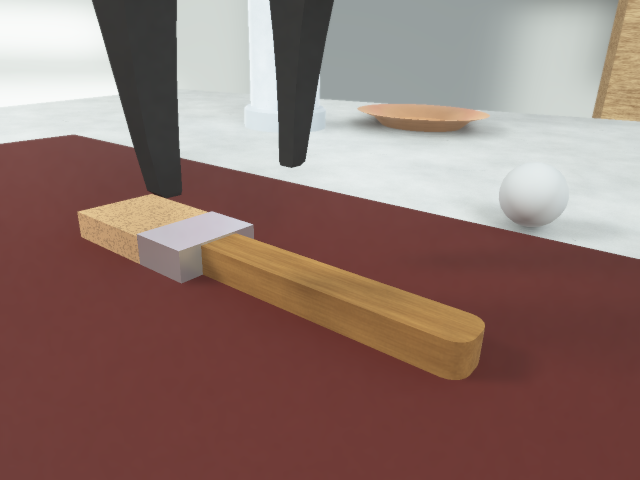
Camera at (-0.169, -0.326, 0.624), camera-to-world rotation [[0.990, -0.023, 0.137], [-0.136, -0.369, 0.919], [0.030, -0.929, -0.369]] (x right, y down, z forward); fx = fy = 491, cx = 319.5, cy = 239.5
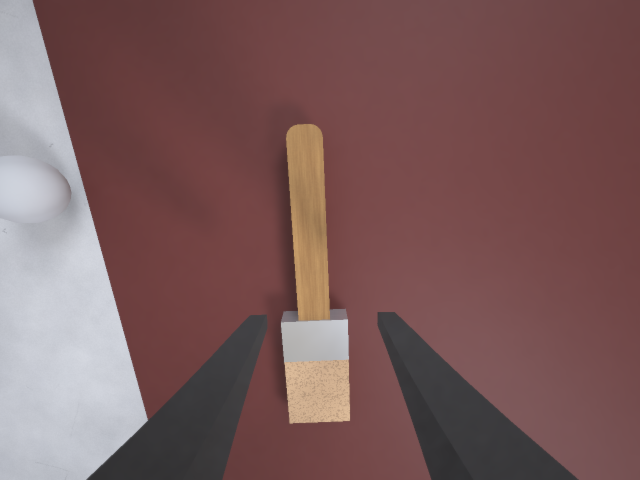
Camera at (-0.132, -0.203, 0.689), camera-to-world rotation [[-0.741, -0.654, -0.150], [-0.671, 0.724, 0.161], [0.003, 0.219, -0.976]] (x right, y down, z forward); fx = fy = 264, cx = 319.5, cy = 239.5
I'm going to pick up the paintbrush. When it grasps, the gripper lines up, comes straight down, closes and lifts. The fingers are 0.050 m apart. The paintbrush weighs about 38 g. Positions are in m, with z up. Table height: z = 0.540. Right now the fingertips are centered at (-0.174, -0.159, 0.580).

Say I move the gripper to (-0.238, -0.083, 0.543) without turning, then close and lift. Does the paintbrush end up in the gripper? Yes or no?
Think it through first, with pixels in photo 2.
Open fingertips: (279, 425) and (353, 423)
Their height above the table: 0.003 m
Way in: clear.
Between the pads: nothing. They close 0.008 m to the side of it.
Answer: No

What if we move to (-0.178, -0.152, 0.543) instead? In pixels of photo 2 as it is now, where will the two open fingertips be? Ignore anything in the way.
(277, 299) and (360, 297)

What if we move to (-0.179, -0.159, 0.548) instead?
(284, 295) and (370, 293)

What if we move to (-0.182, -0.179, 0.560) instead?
(311, 284) and (406, 281)

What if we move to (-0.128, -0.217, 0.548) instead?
(281, 156) and (379, 154)
